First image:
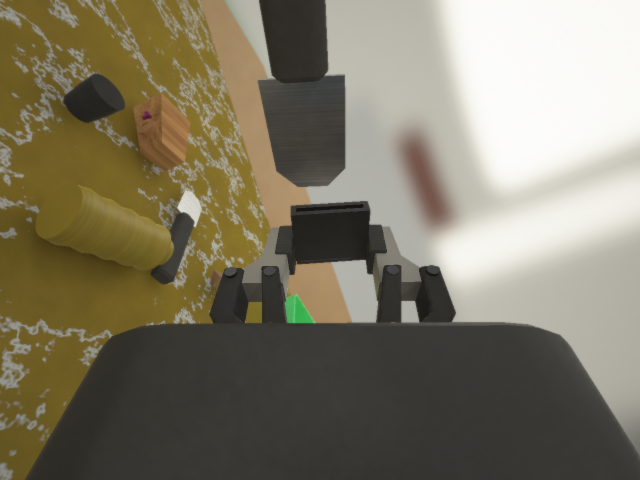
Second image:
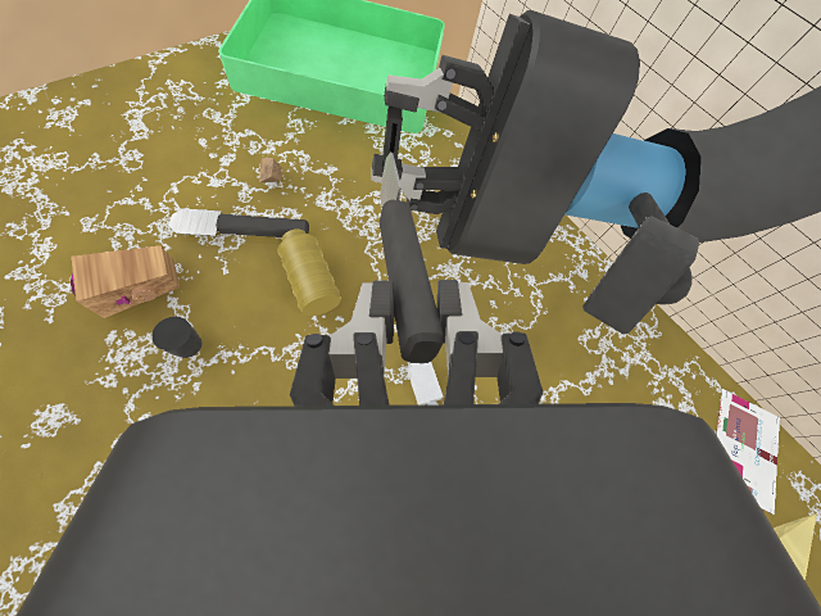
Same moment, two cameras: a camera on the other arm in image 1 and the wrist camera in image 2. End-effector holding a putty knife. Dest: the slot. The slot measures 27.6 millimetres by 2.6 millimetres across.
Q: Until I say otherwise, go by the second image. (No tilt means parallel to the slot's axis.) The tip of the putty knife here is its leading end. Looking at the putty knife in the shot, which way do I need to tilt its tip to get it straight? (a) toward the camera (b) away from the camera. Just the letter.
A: b
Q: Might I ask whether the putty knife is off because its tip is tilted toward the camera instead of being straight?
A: Yes
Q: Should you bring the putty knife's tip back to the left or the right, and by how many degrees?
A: The right, 7°
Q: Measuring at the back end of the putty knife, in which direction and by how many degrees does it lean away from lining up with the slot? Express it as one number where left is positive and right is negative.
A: -7°
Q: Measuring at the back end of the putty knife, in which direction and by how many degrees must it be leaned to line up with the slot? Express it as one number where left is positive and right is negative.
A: +7°
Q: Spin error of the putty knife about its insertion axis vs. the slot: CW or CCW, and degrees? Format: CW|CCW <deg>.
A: CW 5
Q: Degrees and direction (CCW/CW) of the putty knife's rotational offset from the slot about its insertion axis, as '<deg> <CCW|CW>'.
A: 5 CW
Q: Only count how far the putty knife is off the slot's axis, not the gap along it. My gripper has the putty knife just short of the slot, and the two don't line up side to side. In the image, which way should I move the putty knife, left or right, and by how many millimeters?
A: Right, 4 mm
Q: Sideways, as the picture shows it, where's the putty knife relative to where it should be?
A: Too far left
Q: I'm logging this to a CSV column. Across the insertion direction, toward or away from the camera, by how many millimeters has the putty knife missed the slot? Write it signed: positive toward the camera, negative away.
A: -6
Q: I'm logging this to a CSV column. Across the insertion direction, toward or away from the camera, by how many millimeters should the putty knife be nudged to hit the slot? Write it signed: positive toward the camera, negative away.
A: 6
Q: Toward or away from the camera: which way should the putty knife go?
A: Toward the camera
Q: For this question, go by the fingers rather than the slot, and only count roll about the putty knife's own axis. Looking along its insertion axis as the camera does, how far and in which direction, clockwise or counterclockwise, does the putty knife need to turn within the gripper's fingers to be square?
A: It needs to turn 15° counterclockwise in the fingers.
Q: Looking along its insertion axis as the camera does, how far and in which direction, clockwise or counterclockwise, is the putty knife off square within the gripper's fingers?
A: It's 15° clockwise off square in the fingers.
